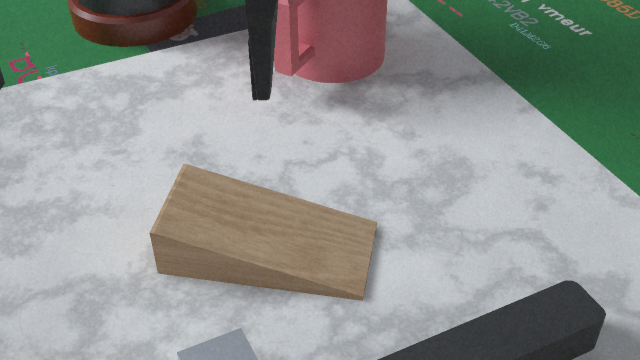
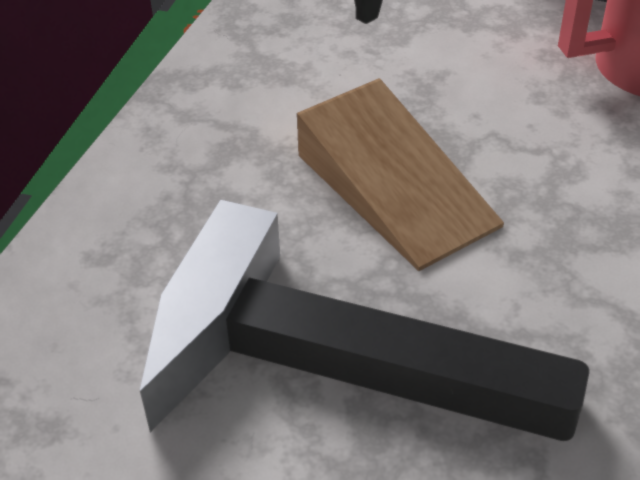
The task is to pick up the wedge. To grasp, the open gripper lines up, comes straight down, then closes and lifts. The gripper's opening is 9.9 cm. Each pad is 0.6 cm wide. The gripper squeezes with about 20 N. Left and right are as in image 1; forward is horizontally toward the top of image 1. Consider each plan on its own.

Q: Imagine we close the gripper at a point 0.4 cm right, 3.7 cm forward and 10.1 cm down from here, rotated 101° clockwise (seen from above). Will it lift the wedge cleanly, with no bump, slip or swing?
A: Yes

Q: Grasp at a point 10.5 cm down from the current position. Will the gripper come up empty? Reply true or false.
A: true

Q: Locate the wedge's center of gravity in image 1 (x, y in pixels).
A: (243, 232)

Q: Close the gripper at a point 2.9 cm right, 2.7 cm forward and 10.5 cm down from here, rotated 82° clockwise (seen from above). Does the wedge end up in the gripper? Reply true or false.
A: true

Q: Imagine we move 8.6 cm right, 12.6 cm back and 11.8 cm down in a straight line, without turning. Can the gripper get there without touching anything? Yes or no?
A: No

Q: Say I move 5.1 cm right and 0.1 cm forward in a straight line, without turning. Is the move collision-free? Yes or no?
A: Yes
